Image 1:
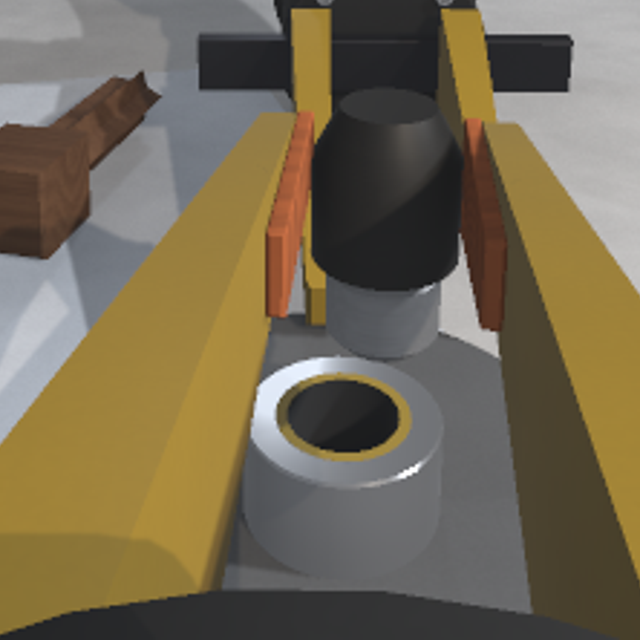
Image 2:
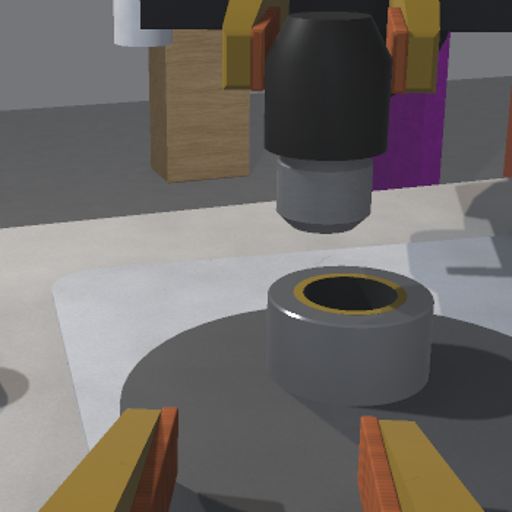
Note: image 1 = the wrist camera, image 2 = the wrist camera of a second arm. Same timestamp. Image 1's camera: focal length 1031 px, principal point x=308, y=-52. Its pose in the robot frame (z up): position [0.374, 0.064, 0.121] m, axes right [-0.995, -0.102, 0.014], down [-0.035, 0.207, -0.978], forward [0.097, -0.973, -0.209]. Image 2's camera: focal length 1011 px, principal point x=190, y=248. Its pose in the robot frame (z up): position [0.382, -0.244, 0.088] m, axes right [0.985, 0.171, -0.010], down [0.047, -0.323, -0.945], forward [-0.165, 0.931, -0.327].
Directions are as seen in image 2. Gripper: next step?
Move the gripped plug 5 mm to the right. Then guide it straight in.
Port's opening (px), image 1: x=343, y=414
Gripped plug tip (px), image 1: x=381, y=338
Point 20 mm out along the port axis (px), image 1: x=346, y=293
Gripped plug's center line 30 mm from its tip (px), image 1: x=387, y=147
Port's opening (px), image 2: x=350, y=293
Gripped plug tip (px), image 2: x=322, y=223
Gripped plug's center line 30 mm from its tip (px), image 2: x=328, y=53
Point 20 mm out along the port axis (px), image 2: x=354, y=186
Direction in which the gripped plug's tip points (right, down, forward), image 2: [0.01, 0.95, 0.32]
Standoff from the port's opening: 13 mm
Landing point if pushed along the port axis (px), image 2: x=320, y=291
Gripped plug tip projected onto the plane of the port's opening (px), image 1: x=379, y=416
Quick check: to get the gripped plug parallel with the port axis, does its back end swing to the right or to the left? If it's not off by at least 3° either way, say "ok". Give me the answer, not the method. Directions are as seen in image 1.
ok
